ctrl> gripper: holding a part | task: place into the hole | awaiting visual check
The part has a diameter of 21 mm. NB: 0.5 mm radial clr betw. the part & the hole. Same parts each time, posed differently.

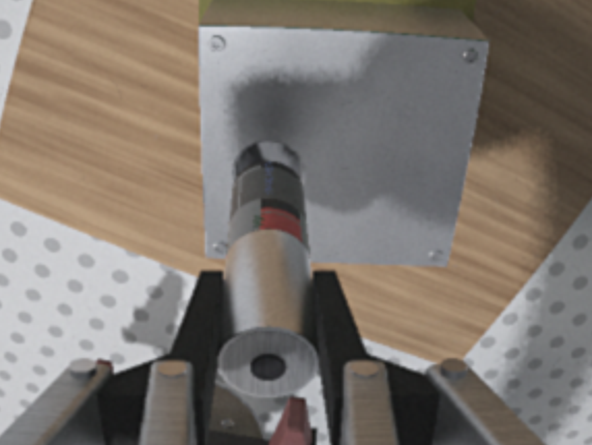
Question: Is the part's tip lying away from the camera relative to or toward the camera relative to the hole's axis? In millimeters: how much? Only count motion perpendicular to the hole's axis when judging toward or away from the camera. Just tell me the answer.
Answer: toward, 6 mm

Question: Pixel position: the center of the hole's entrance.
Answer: (268, 173)

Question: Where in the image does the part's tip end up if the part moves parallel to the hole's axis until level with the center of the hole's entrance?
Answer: (270, 156)

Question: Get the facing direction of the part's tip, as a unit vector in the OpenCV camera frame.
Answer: [0.00, -0.54, 0.84]

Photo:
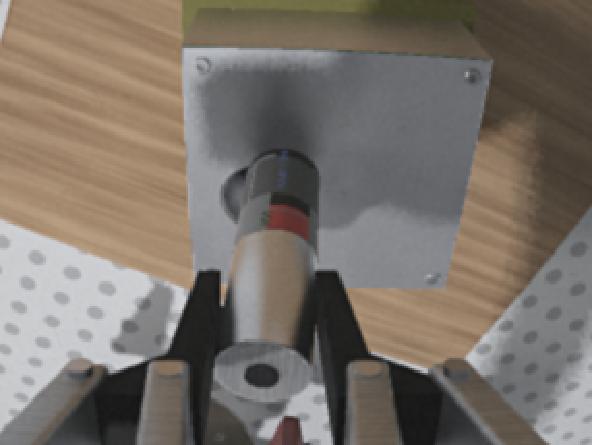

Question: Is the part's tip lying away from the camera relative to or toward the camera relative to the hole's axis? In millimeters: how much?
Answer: toward, 14 mm

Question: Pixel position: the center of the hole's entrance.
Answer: (258, 198)

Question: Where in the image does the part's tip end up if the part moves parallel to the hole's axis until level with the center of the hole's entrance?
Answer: (283, 161)

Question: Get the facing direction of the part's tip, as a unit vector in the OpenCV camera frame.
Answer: [0.08, -0.62, 0.78]

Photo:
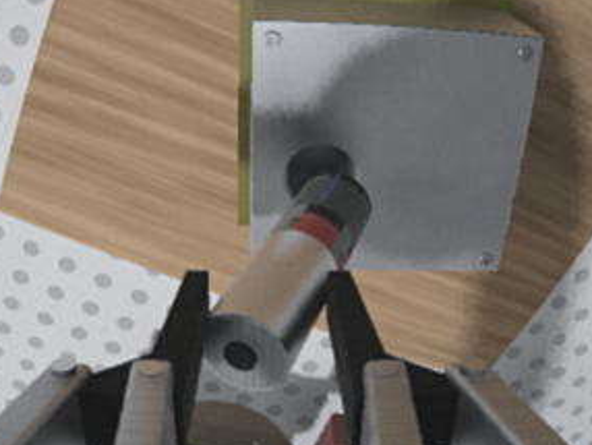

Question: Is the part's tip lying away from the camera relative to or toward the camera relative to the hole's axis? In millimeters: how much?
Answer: away, 1 mm

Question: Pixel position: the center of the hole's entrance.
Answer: (321, 177)

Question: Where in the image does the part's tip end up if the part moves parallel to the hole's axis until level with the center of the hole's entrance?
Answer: (331, 177)

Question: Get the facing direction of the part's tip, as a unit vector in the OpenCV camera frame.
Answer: [0.37, -0.46, 0.81]

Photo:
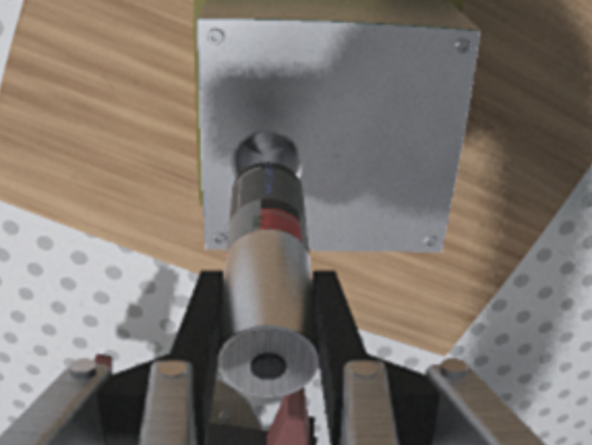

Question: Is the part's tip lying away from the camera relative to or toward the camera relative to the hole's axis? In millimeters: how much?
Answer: toward, 5 mm

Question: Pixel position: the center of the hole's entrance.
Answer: (267, 163)

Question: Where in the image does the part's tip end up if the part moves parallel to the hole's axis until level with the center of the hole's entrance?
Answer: (267, 150)

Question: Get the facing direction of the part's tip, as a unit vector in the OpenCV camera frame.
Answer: [0.00, -0.53, 0.85]

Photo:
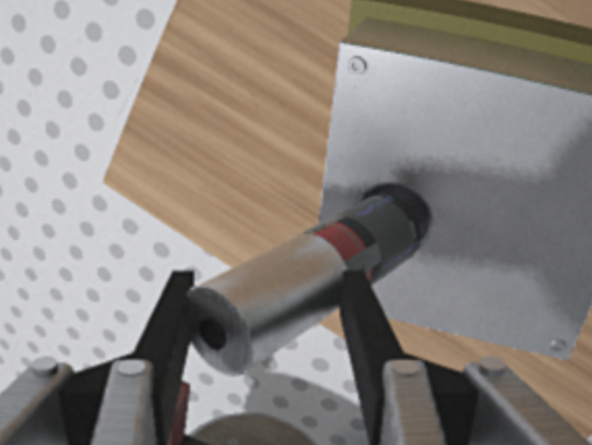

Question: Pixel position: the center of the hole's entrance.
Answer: (392, 220)

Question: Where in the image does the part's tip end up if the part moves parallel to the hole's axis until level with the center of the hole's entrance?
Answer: (391, 219)

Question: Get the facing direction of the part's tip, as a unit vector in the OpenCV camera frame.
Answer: [0.65, -0.30, 0.70]

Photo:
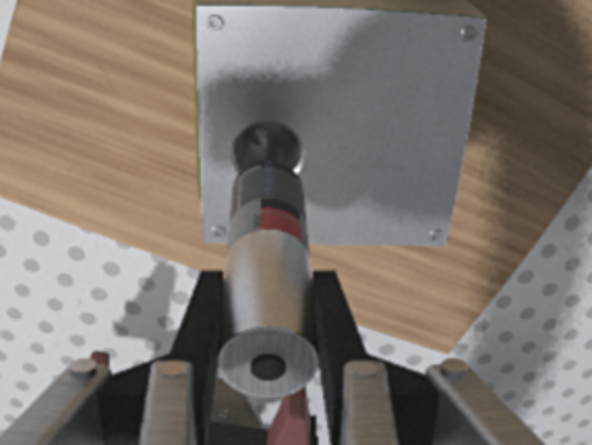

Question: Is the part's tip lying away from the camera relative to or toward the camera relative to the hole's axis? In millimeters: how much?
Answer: 0 mm

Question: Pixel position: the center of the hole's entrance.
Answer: (267, 154)

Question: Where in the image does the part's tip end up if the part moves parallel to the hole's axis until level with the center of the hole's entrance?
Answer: (267, 154)

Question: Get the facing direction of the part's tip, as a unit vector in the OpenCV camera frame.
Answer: [0.00, -0.54, 0.84]

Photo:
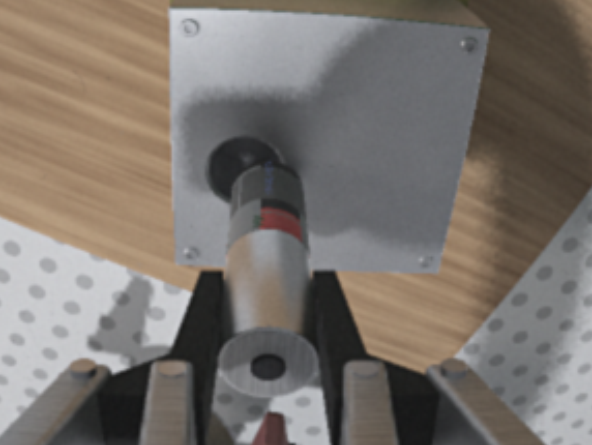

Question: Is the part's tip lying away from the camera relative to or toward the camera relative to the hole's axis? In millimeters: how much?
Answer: away, 3 mm

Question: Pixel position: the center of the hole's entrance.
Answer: (245, 172)

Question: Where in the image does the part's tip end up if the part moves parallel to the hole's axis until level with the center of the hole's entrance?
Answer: (267, 182)

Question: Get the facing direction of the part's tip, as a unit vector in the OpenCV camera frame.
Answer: [0.00, -0.54, 0.84]

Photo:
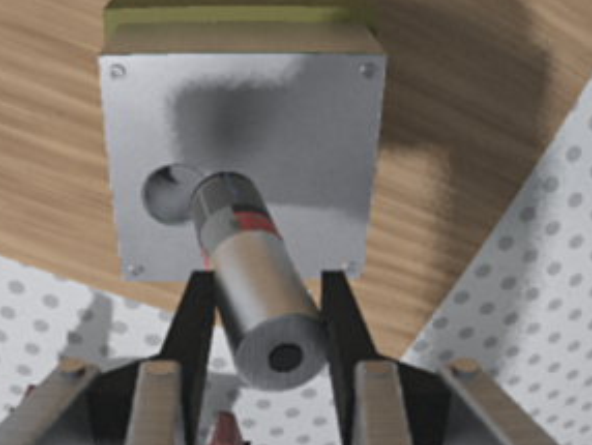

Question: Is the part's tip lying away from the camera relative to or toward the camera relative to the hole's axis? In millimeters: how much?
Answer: toward, 12 mm

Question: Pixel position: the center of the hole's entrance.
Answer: (176, 196)

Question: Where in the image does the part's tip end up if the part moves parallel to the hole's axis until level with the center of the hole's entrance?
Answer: (224, 167)

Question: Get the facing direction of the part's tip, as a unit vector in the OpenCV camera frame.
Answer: [-0.23, -0.46, 0.86]
